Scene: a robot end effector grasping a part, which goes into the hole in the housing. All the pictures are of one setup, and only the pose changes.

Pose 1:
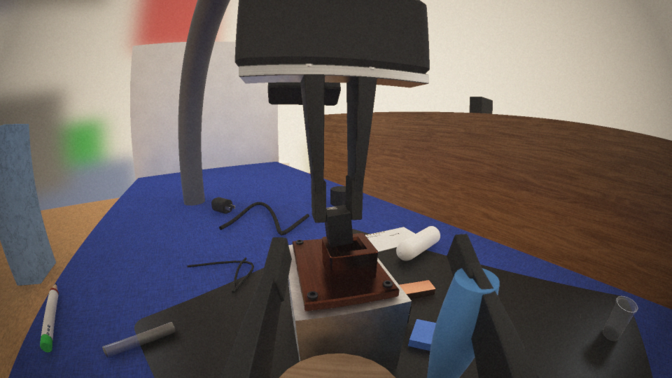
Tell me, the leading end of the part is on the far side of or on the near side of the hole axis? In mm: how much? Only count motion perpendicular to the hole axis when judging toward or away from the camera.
2.8 mm to the far side

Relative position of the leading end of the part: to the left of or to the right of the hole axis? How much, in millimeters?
5.7 mm left

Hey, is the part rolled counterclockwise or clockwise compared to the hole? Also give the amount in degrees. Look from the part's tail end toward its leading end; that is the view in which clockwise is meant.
1° clockwise
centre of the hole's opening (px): (348, 244)
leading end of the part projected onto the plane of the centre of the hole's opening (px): (339, 241)

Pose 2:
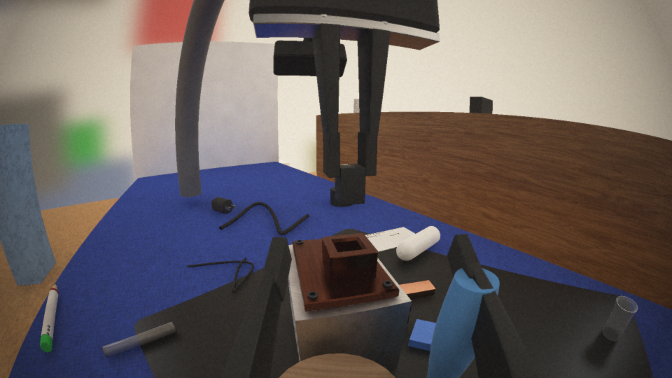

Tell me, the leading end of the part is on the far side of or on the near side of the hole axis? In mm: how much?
0.0 mm

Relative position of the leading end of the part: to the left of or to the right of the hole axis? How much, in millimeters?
0.0 mm

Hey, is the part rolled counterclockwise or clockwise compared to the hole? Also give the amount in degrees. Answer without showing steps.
0°
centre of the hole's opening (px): (348, 244)
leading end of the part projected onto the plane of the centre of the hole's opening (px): (348, 244)

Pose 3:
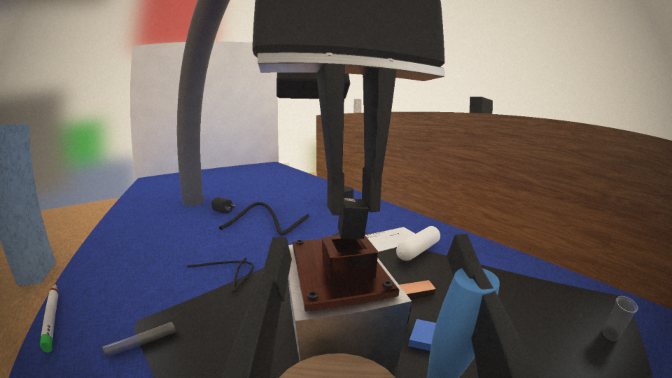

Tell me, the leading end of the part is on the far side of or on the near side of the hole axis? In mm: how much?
2.3 mm to the far side

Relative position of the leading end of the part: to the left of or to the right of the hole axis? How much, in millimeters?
0.9 mm right

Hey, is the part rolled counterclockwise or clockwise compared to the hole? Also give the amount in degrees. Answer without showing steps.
6° clockwise
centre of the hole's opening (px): (348, 244)
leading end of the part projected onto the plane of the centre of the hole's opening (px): (350, 242)

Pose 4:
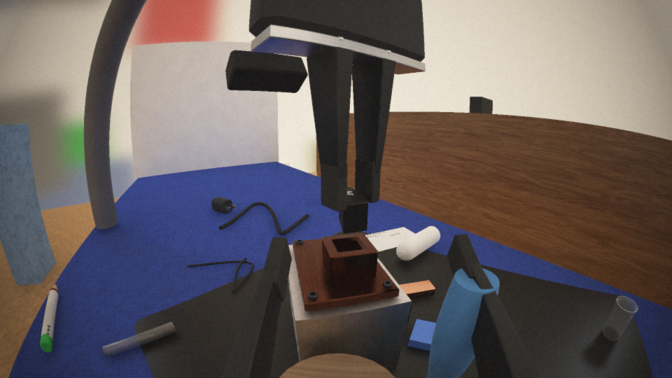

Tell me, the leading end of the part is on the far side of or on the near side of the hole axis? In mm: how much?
1.2 mm to the far side

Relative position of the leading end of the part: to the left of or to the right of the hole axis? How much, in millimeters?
2.1 mm right

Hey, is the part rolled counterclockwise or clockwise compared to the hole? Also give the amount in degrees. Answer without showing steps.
3° clockwise
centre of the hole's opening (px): (348, 244)
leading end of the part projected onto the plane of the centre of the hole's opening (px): (352, 243)

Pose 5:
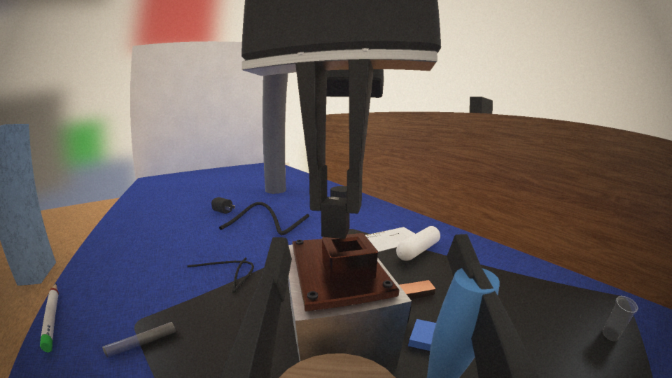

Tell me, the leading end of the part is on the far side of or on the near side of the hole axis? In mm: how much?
2.2 mm to the near side

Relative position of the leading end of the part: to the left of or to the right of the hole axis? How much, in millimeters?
7.9 mm left

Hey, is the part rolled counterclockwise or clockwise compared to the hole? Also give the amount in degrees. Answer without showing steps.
25° clockwise
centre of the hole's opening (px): (348, 244)
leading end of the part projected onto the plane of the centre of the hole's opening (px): (335, 245)
